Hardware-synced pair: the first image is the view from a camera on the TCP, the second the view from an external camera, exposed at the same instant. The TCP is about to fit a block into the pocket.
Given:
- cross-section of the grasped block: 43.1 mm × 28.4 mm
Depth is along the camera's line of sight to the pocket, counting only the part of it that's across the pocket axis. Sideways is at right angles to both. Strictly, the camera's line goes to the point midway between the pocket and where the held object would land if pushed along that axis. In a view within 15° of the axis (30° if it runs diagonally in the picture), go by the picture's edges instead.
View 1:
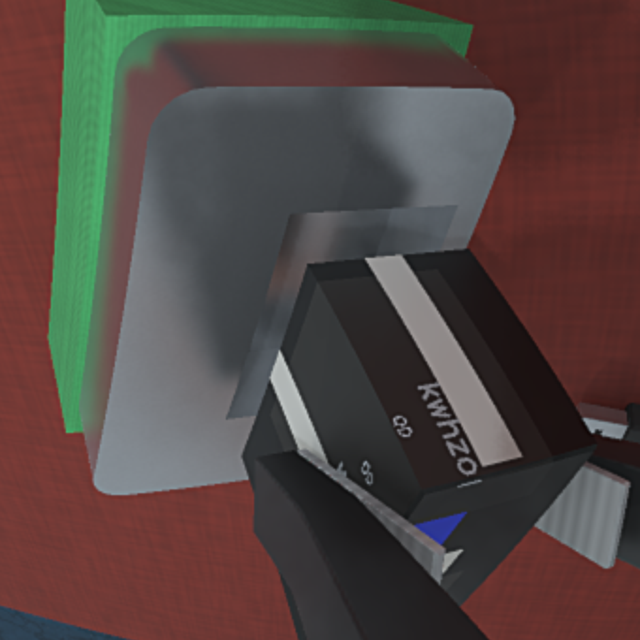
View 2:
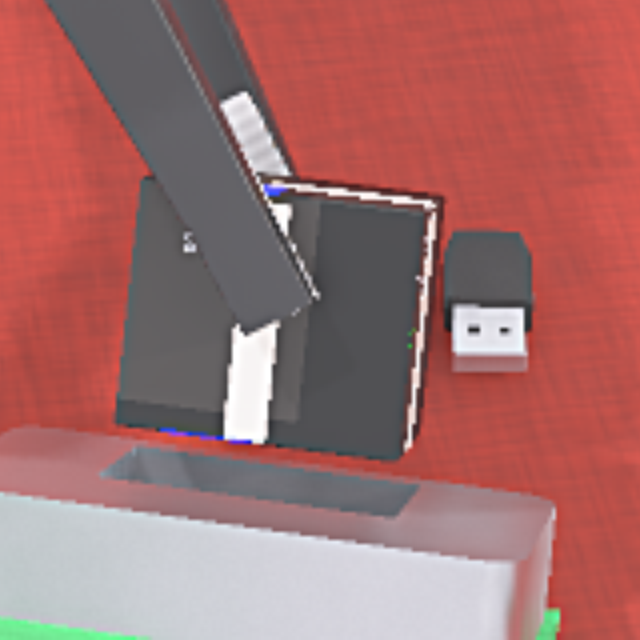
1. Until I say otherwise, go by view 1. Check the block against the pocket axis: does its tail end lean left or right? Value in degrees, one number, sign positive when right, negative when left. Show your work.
Leading end at (350, 359)
30 mm back along its center line: (424, 519)
If it were straight, that would be at (424, 519)
The difference has a component of 0.4 px right
At about 7.21 px/mm, that's 0.4 / 7.21 = 0.1 mm
Its tail end leans asin(0.1 / 30) = 0° that way
Answer: 0
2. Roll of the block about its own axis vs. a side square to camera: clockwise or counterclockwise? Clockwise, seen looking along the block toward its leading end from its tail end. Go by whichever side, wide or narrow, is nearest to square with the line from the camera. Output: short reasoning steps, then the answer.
Across its leading end, its midline runs from (273, 369) to (419, 349)
Square to the camera, that would run from (276, 400) to (423, 315)
So it's rolled about 35° clockwise
Answer: clockwise
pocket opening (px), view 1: (338, 321)
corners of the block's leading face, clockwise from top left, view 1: (308, 263), (463, 249), (378, 430), (243, 451)
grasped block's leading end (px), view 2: (269, 430)
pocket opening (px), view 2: (261, 480)
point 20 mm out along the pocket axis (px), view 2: (276, 349)
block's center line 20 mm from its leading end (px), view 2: (283, 299)
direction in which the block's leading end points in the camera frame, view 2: [-0.11, 0.99, -0.03]
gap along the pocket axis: 7.9 mm
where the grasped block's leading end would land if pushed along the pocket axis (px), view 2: (263, 482)
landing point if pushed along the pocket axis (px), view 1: (332, 323)
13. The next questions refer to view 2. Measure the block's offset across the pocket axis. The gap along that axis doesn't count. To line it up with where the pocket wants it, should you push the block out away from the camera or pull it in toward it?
Push out
